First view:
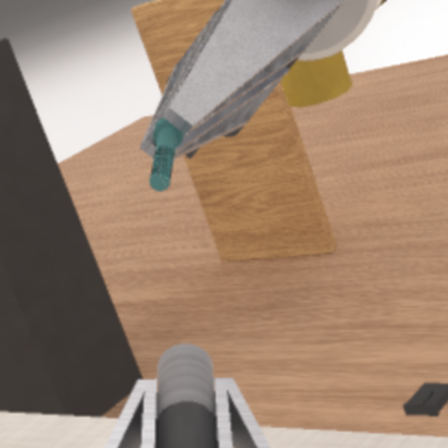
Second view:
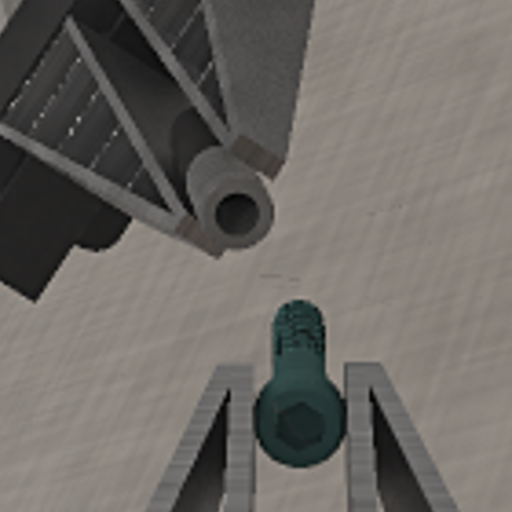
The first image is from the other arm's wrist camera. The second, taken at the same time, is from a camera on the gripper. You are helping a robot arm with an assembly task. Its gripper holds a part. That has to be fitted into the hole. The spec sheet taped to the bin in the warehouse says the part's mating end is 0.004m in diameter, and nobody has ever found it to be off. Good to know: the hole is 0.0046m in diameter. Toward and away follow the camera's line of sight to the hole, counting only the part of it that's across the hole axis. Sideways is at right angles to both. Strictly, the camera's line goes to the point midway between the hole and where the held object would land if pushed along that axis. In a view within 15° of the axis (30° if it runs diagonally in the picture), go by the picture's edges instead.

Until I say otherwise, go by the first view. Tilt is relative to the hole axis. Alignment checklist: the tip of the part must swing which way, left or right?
right

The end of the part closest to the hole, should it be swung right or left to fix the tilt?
It should be swung right.

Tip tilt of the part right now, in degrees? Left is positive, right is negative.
+4.4°

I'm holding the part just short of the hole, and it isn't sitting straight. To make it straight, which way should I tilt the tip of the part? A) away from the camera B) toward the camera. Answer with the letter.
B

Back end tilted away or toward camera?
toward

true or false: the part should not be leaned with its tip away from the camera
true

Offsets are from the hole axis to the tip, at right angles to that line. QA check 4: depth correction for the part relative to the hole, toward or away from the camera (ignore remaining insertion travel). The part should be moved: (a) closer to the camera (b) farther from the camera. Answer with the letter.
b

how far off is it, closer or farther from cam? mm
closer, 5.0 mm

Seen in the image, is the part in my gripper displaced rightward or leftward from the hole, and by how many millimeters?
Leftward, 4.3 mm

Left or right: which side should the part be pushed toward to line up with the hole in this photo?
right

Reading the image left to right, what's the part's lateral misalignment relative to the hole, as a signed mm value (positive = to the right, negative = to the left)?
-4.3 mm
